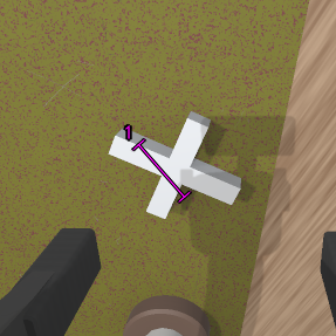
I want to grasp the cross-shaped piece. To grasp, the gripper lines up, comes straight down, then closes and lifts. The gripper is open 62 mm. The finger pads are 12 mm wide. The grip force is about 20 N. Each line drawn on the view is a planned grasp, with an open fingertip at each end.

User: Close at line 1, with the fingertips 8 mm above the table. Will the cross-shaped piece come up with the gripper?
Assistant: No
